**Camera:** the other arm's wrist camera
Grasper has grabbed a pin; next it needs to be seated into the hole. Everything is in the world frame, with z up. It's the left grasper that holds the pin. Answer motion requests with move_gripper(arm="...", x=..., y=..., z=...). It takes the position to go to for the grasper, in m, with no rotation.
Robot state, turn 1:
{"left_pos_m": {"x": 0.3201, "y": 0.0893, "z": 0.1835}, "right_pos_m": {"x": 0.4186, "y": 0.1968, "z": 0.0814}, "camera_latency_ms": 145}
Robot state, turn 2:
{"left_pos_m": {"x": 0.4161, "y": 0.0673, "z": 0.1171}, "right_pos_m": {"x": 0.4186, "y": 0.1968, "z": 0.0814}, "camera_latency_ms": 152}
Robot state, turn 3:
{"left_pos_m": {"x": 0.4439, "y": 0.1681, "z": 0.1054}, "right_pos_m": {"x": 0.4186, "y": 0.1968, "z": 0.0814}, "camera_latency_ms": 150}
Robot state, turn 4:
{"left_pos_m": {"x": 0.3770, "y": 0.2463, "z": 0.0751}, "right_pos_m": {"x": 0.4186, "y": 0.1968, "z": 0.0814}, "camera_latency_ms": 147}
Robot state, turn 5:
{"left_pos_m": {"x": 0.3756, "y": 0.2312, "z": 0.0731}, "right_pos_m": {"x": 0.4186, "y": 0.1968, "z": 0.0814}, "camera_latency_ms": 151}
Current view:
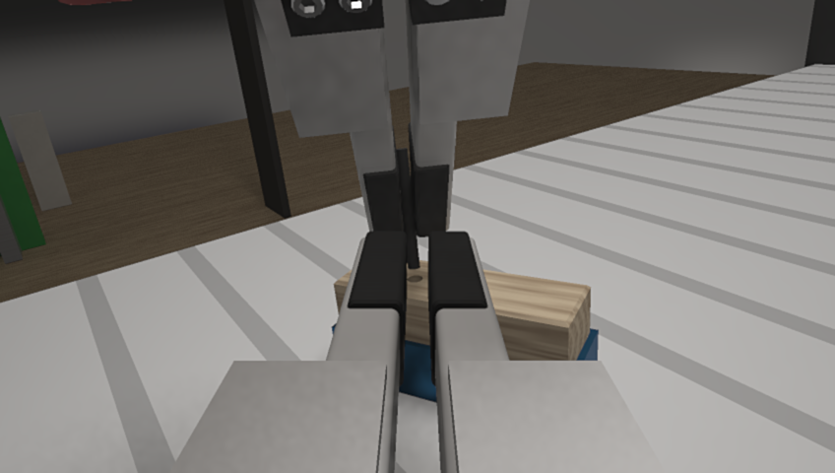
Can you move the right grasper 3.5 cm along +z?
move_gripper(arm="right", x=0.4186, y=0.1968, z=0.1164)
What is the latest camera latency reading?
151 ms
